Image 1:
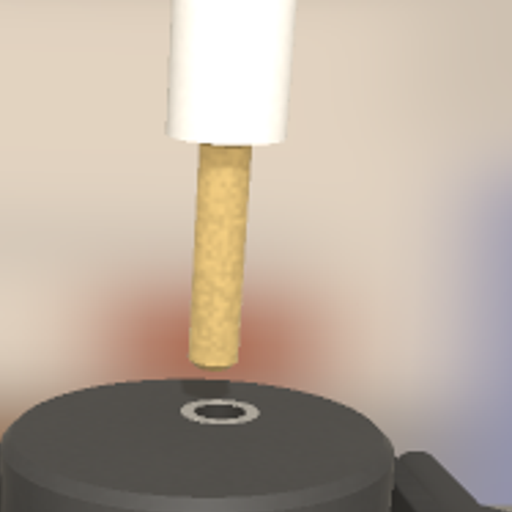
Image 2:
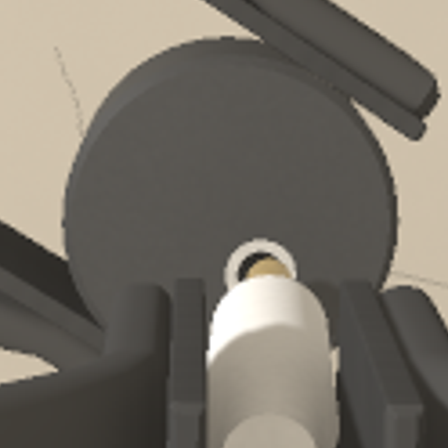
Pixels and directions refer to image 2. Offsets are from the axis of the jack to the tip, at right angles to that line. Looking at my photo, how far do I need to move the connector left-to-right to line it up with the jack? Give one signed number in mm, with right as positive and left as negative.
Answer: -0.6 mm

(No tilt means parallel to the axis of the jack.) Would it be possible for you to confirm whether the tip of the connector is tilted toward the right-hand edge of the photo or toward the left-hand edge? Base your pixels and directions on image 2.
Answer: It is tilted toward the right-hand edge.

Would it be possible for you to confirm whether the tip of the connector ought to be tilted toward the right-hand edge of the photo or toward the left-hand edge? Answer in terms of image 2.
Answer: It ought to be tilted toward the left-hand edge.
